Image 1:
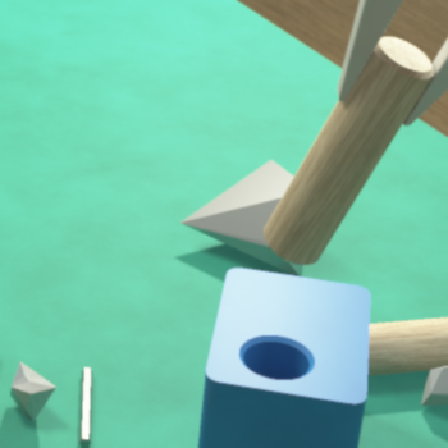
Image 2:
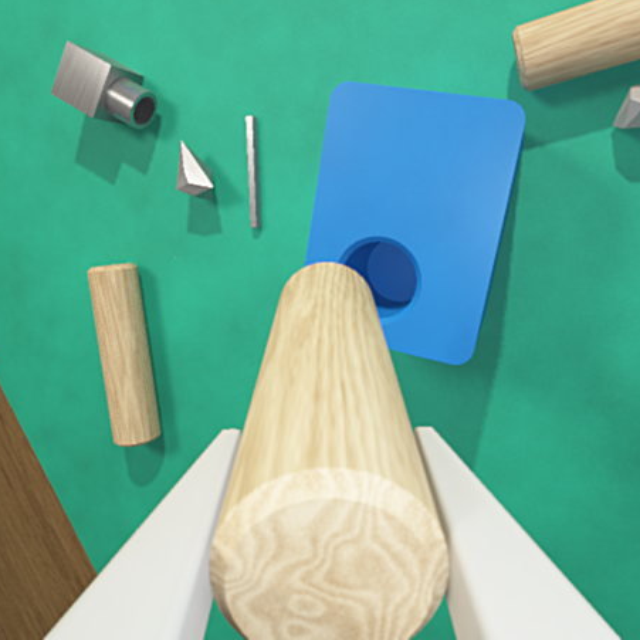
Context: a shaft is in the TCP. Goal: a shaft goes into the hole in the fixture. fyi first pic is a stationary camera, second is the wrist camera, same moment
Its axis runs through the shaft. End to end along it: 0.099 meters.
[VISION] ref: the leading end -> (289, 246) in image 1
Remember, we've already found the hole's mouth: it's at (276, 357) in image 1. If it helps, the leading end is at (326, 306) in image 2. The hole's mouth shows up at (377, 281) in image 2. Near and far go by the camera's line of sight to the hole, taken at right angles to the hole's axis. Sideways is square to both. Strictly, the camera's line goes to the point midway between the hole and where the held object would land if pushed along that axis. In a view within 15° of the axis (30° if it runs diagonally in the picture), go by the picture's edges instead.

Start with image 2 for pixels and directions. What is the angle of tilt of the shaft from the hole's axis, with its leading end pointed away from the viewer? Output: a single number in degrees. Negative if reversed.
13

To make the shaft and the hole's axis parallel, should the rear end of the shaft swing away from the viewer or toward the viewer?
Away

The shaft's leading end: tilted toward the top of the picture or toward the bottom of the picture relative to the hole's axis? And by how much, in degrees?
Up, 15 degrees
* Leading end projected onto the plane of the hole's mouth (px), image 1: (275, 357)
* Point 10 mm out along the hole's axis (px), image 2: (370, 284)
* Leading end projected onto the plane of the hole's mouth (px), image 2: (375, 280)
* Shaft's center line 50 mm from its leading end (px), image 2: (327, 385)
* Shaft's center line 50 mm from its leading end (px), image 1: (345, 153)
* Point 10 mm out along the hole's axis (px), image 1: (279, 337)
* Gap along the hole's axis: 54.8 mm

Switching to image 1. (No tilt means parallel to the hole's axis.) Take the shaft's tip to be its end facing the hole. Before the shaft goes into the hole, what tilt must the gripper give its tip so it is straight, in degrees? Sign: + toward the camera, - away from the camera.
+4°

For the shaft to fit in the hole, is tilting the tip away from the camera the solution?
No
